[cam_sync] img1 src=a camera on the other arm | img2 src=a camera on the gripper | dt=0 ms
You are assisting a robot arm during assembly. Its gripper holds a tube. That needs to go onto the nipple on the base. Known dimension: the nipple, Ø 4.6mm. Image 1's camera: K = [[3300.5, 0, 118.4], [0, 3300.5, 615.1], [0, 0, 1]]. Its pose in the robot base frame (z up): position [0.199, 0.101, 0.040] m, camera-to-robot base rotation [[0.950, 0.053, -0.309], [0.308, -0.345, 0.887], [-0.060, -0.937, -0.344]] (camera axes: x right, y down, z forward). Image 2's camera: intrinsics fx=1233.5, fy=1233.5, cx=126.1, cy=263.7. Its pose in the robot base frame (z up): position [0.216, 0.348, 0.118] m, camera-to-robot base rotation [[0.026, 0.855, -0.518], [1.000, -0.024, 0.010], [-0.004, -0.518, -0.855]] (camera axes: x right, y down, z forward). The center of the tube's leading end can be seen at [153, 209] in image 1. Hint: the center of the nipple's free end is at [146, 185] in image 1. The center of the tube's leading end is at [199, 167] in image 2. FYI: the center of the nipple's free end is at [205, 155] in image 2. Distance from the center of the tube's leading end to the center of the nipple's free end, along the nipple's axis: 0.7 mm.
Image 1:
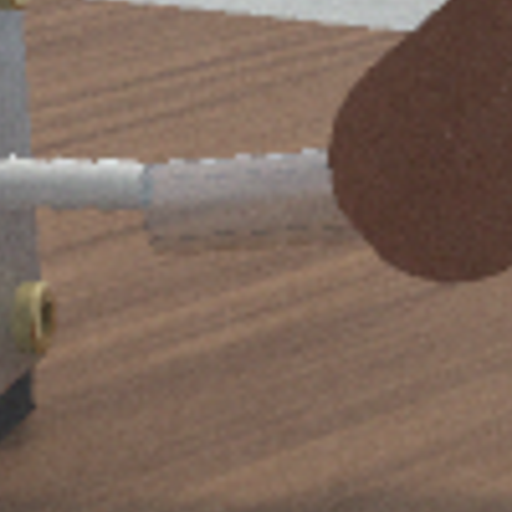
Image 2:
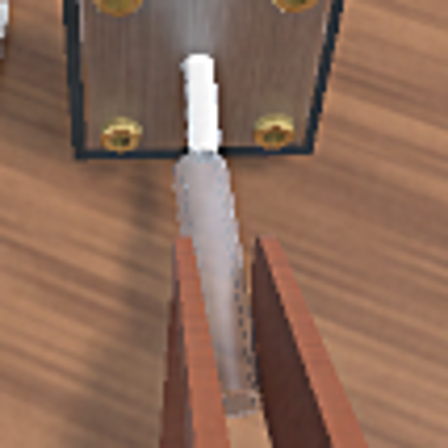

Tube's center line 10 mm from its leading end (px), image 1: [268, 201]
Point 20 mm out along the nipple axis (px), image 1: [378, 189]
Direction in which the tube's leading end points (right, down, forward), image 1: [-0.96, 0.04, 0.28]
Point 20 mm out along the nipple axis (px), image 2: [213, 279]
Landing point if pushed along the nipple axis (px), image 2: [199, 163]
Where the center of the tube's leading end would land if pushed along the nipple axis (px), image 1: [144, 209]
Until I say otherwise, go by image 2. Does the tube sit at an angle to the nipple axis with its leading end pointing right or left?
Left
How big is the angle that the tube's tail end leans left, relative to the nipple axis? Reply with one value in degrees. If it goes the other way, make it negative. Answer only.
-4
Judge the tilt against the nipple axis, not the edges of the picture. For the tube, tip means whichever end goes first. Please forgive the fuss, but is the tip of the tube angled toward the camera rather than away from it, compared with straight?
No
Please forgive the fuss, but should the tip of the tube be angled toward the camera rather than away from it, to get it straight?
Yes
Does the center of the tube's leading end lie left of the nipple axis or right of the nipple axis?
Left
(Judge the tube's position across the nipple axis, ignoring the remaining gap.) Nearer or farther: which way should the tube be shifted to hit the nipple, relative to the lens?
Nearer
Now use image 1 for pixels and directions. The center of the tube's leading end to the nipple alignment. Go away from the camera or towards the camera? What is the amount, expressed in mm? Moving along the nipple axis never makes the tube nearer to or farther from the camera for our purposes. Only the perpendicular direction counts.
0.3 mm away
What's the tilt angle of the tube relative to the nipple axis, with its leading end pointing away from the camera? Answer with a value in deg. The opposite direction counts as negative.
-2
